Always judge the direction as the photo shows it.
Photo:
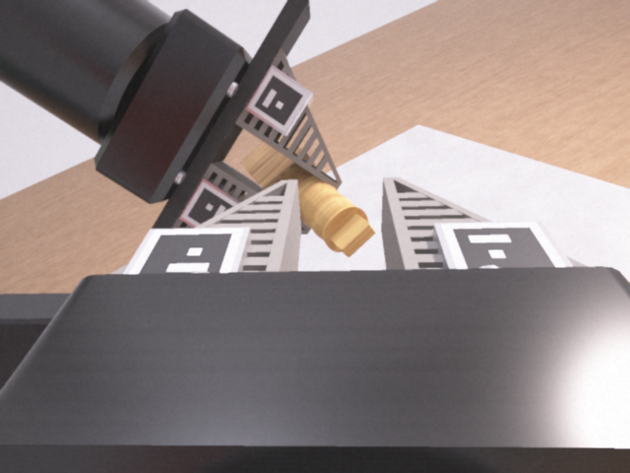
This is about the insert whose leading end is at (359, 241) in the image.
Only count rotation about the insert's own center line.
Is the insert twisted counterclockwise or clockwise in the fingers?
clockwise
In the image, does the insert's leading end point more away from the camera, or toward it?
toward
